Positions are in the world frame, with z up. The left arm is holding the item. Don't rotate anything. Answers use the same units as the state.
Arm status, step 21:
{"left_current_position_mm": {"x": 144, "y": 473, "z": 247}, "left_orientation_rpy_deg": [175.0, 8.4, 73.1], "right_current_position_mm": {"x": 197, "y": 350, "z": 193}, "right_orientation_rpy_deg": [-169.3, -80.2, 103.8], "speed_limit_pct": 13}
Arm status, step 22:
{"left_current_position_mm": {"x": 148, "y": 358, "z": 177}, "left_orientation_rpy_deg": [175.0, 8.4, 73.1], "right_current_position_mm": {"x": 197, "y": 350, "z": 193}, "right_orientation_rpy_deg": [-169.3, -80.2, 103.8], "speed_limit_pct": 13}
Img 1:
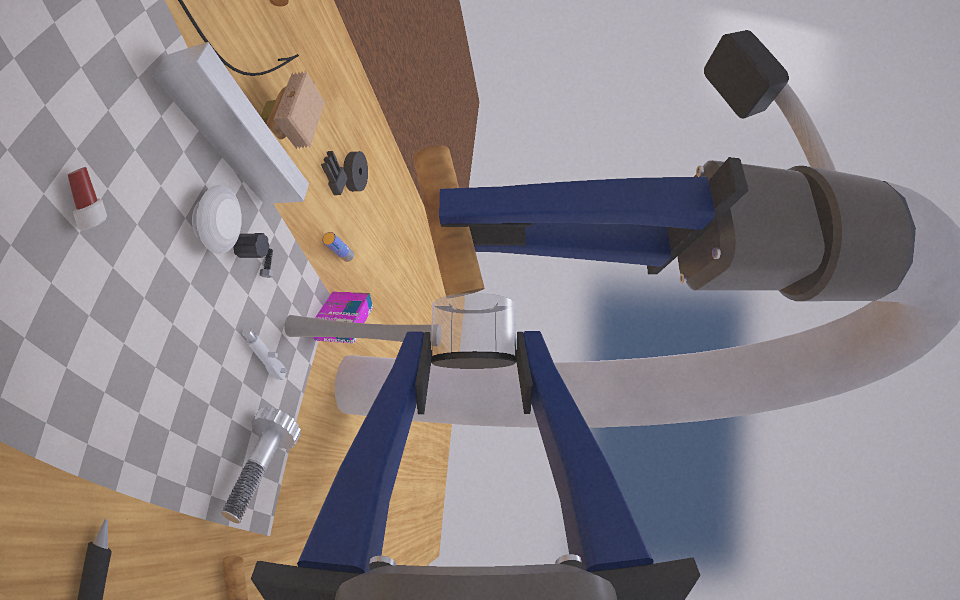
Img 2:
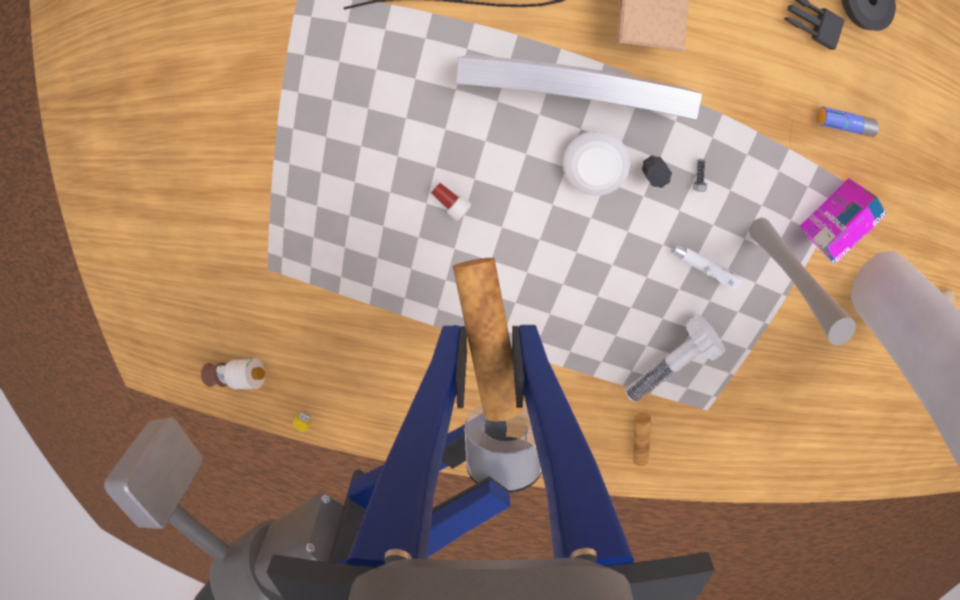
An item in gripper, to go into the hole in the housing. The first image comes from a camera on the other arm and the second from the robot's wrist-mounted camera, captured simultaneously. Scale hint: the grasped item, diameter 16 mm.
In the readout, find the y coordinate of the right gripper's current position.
350
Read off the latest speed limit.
13%
